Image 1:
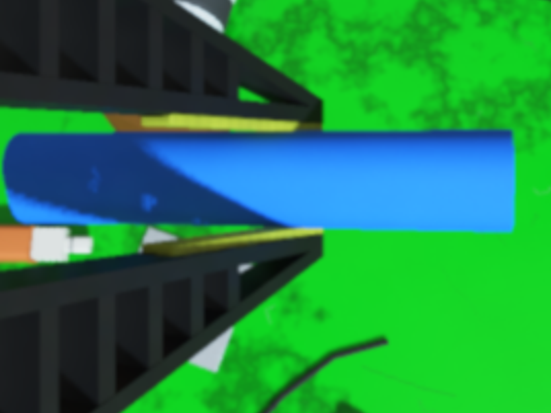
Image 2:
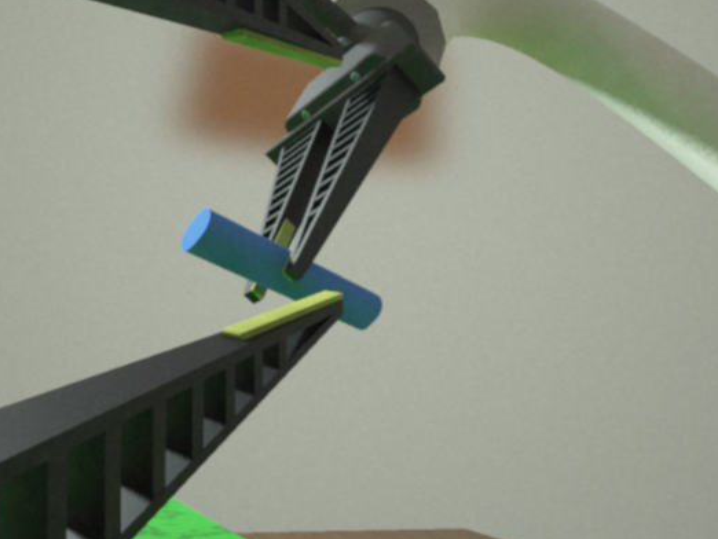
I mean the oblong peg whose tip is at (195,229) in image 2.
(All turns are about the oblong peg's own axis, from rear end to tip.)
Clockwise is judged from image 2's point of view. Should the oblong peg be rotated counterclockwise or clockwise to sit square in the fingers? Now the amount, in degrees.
Clockwise, 26°

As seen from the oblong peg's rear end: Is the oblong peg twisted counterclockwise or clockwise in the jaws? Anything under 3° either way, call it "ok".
Clockwise
